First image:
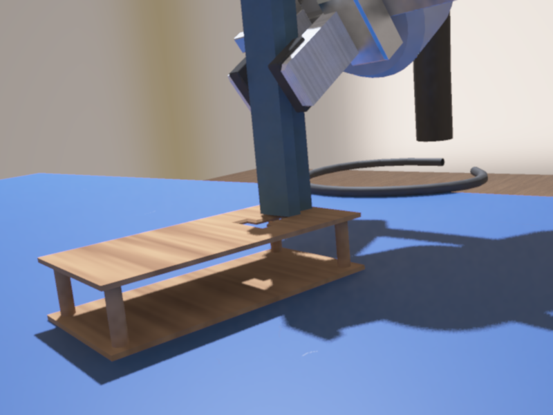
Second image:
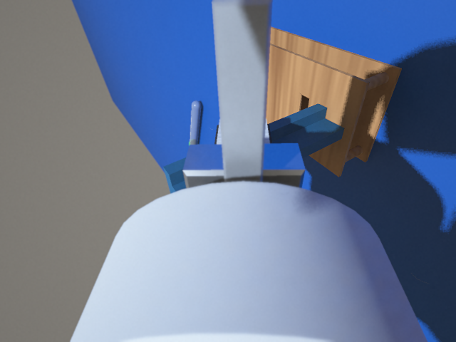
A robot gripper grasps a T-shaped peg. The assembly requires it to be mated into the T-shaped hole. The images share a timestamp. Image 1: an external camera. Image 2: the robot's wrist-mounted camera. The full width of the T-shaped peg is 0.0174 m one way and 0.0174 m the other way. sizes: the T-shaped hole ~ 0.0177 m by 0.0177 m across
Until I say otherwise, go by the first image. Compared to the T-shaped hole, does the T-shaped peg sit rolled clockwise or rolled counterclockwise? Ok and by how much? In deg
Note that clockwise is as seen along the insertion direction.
counterclockwise, 1 degree

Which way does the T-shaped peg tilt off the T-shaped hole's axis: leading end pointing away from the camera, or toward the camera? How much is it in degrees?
toward, 2 degrees

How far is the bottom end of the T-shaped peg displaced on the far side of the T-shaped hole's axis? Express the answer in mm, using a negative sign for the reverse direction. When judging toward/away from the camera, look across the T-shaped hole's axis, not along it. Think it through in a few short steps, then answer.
The first image: leading end at (291, 211), T-shaped hole at (266, 220)
The second image: leading end at (328, 125), T-shaped hole at (309, 116)
Let g be the gap along the axis, d the offset away from the first image's camera, and s the offset to the right in the first image
s ≈ 9.7 mm
In the first image it looks 2.3 mm out along the axis: 0.98 g + 0.2 d = 2.3
In the second image it looks -6.6 mm out along the axis: 0.77 g - 0.63 d - 0.11 s = -6.6
Solving: g = 0.4 mm, d = 9.3 mm
So: 9.3

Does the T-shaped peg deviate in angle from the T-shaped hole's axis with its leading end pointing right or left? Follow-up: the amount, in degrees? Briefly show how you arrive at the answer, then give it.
Leading end at (291, 211)
50 mm back along its center line: (280, 83)
If it were straight, that would be at (279, 83)
The difference has a component of 0.6 px right
At about 2.62 px/mm, that's 0.6 / 2.62 = 0.2 mm
Its tail end leans asin(0.2 / 50) = 0° that way
So: 0 degrees
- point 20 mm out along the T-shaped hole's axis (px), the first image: (261, 167)
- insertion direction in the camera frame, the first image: [0.09, 0.98, 0.19]
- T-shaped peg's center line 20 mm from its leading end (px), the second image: (298, 139)
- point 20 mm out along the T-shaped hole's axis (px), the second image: (280, 129)
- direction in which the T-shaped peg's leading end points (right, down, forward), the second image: [0.84, -0.39, 0.38]
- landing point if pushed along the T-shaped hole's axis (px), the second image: (329, 125)
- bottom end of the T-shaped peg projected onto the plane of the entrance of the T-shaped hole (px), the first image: (291, 212)

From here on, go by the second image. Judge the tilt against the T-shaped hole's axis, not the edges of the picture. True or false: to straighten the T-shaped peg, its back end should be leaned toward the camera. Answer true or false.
false

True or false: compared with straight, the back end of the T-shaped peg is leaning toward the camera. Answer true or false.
true
